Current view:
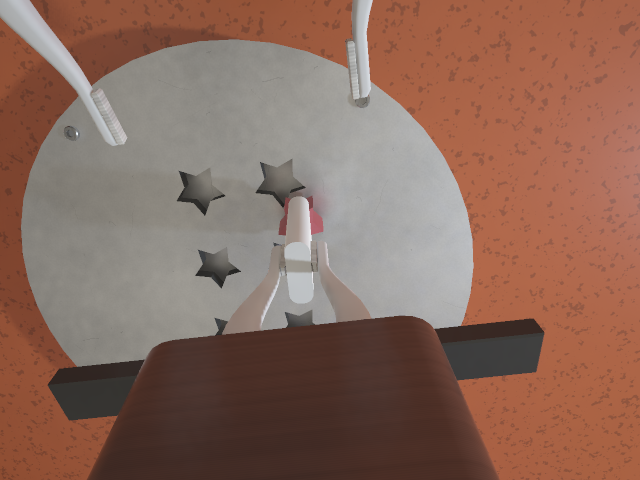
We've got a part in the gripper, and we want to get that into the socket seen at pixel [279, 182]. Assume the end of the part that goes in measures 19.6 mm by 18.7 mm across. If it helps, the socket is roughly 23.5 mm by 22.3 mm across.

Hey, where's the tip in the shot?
(300,212)
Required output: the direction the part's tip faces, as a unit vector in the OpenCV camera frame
[-0.03, -0.47, 0.88]
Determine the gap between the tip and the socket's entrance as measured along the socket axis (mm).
1.8 mm
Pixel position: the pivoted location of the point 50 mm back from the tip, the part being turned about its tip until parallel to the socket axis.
(291,257)
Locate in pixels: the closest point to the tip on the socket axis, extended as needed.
(278,183)
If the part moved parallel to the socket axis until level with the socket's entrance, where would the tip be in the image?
(300,211)
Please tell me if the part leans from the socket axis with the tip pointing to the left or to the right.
left
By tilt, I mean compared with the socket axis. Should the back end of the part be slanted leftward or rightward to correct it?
It should be slanted leftward.
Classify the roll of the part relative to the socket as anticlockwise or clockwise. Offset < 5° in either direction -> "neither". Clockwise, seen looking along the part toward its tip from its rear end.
neither
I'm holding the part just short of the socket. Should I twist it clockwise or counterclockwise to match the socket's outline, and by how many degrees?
Counterclockwise, 2.6 degrees.
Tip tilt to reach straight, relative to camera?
4.9° away from the camera.
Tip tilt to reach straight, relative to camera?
4.9° away from the camera.
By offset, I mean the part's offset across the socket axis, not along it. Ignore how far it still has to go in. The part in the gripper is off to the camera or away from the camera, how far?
Away from the camera, 9.8 mm.
